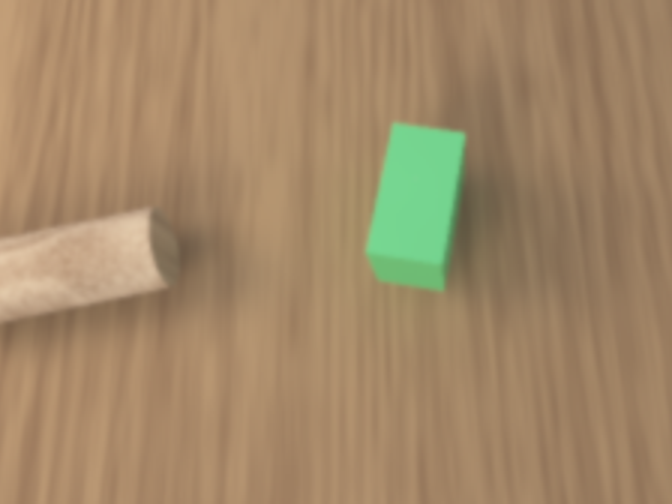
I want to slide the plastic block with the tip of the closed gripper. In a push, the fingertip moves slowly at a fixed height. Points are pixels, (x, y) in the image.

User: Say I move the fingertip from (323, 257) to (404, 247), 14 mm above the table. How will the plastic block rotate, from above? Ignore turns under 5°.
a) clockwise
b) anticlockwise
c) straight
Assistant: b
